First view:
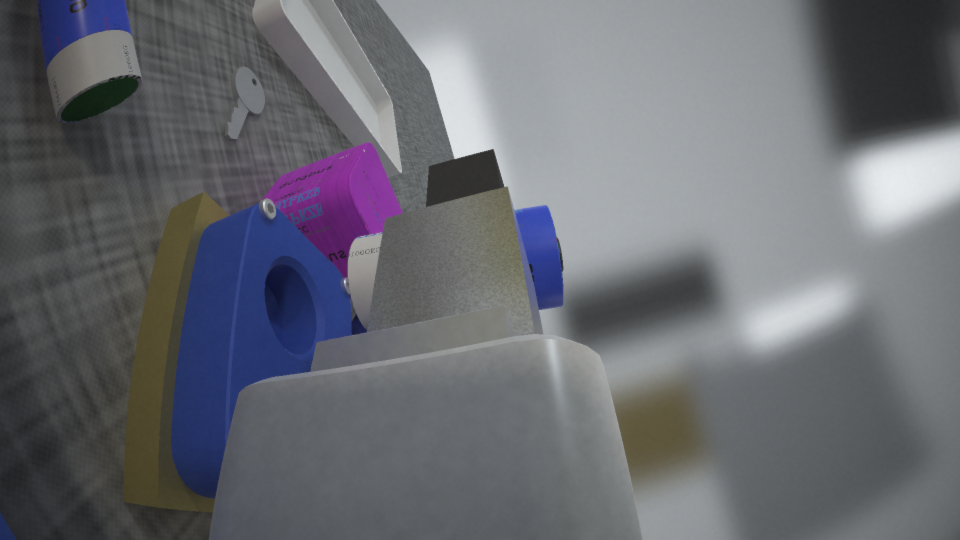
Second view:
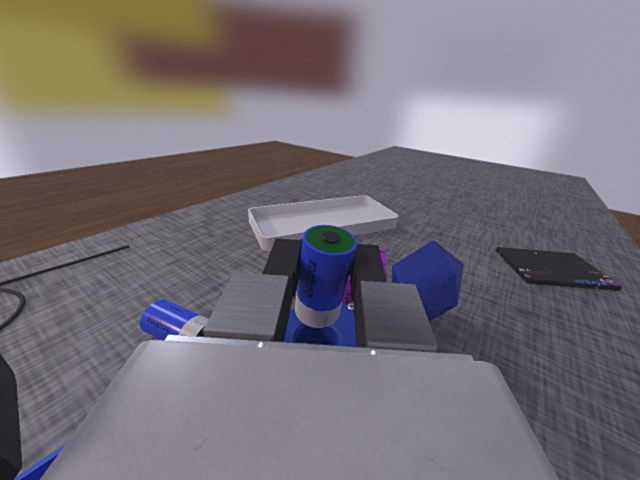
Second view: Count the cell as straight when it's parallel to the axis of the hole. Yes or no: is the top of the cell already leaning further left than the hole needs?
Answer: no

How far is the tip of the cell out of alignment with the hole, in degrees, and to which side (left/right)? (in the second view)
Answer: 4.9 degrees, left

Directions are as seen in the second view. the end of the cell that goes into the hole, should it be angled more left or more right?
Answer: right

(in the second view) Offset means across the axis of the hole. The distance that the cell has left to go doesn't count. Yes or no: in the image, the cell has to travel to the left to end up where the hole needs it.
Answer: No

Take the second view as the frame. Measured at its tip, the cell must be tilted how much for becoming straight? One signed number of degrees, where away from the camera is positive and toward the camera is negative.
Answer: -3.6°

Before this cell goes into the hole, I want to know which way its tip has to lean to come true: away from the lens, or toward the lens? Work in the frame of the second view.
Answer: Toward the lens
